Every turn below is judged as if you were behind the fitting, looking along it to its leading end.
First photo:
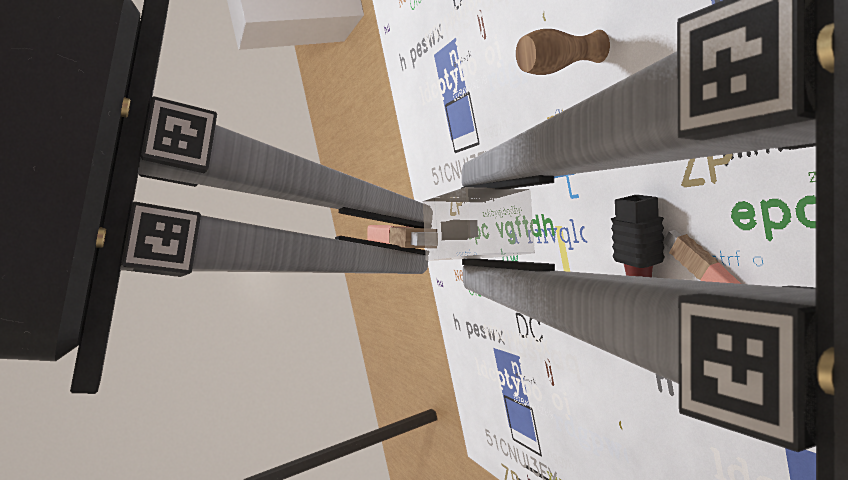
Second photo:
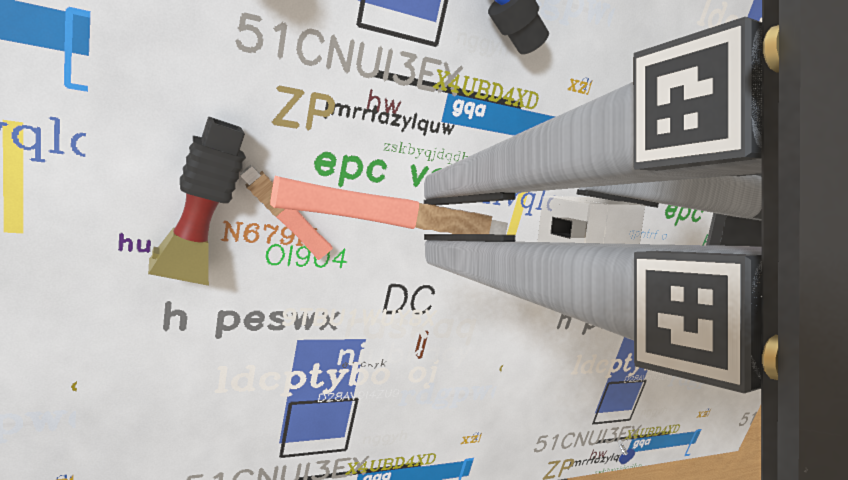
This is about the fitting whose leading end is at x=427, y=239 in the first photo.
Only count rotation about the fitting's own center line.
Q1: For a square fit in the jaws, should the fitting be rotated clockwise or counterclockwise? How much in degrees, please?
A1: Counterclockwise, 7°

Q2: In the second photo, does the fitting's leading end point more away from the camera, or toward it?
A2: Away

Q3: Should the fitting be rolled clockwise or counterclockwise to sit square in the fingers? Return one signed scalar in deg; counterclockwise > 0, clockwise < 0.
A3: +7
